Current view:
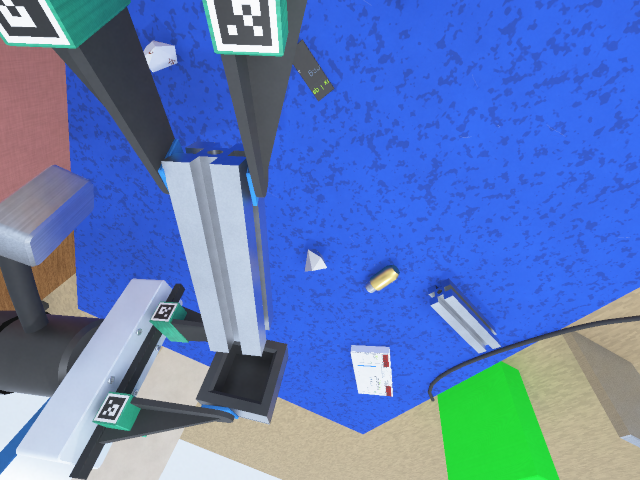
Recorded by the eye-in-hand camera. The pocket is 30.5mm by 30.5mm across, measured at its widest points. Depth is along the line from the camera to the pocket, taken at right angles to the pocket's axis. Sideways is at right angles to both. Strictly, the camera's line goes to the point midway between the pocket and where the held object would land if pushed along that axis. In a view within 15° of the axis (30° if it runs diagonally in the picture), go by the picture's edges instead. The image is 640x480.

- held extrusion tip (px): [244, 332]
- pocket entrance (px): [244, 369]
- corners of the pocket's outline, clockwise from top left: [231, 342], [273, 352], [258, 400], [212, 389]
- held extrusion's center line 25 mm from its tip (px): [239, 303]
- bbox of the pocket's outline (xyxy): [212, 342, 273, 400]
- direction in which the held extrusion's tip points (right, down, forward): [-0.03, 0.85, 0.53]
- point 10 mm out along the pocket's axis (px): [242, 364]
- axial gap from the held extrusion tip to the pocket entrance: 28.1 mm
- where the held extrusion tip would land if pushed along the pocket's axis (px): [249, 350]
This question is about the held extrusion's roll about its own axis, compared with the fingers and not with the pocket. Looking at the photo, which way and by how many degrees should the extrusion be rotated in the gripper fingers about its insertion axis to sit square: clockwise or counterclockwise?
counterclockwise, 5°
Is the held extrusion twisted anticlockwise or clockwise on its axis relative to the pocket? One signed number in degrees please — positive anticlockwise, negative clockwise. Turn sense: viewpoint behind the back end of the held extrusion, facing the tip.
+5
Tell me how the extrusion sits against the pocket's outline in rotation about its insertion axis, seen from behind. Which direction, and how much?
Counterclockwise, 5 degrees
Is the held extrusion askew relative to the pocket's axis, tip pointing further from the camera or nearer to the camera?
nearer
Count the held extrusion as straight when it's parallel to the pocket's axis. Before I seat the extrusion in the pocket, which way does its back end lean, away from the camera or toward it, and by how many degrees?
Away from the camera, by 15 degrees.
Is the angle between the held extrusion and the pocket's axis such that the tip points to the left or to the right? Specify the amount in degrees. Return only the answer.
left, 7°
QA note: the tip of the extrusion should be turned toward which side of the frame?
Right
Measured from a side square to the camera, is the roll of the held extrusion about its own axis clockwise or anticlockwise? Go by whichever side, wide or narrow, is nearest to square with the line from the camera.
clockwise
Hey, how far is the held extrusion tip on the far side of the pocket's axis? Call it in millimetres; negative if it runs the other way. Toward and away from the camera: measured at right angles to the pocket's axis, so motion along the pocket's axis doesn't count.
+10.4
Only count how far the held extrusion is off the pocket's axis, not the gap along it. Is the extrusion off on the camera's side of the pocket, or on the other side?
the other side
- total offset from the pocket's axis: 12.9 mm
